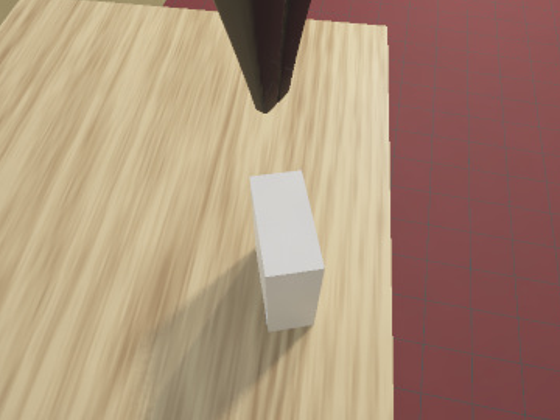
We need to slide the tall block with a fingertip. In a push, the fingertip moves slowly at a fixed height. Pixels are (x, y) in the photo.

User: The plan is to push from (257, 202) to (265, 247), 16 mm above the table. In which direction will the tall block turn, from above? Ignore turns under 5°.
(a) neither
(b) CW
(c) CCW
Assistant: c
